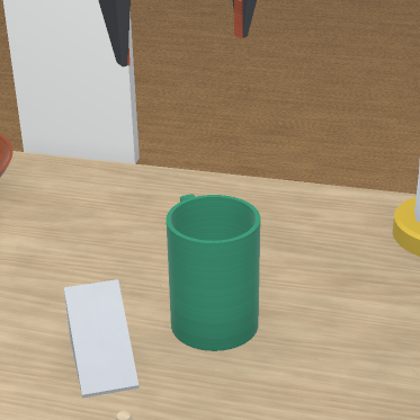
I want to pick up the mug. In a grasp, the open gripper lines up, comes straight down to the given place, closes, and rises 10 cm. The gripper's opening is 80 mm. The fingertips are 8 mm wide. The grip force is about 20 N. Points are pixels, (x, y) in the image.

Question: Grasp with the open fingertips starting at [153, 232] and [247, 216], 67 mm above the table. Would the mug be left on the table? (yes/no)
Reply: no
